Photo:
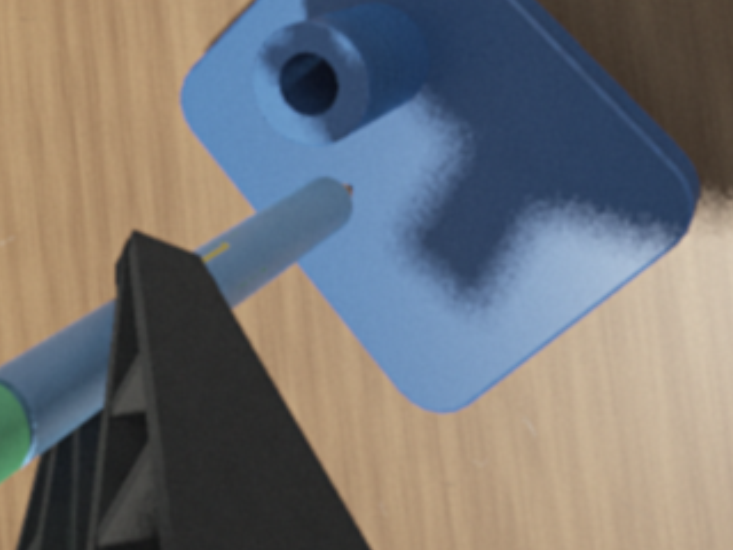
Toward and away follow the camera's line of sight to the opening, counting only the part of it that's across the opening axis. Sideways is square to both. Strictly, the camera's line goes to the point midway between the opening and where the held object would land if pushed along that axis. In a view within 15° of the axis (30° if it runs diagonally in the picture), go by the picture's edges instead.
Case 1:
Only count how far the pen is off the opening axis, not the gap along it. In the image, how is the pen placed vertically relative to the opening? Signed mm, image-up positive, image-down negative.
-20 mm
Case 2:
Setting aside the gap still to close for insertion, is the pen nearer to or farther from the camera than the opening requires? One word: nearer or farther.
nearer
